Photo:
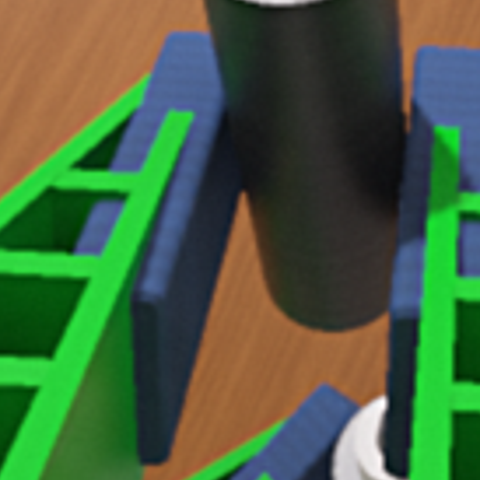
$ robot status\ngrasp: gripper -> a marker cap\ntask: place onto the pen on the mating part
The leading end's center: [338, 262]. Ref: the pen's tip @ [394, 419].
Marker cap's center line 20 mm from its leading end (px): [324, 163]
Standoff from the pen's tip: 44 mm
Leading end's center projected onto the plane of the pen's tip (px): [381, 411]
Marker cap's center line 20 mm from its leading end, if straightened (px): [311, 170]
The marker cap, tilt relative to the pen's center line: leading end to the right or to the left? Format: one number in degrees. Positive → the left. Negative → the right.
4
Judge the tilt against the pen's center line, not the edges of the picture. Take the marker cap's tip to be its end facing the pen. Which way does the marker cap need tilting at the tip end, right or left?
Right
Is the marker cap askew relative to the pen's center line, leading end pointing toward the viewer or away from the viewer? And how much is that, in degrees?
1 degree toward
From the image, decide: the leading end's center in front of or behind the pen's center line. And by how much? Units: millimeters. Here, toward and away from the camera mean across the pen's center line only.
2 mm behind
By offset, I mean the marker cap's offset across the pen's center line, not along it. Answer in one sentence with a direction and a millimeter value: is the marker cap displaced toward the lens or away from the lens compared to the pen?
It is displaced 2 mm away from the lens.
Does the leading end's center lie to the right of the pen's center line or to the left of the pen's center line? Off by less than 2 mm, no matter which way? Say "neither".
neither
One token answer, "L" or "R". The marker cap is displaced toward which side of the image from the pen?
L
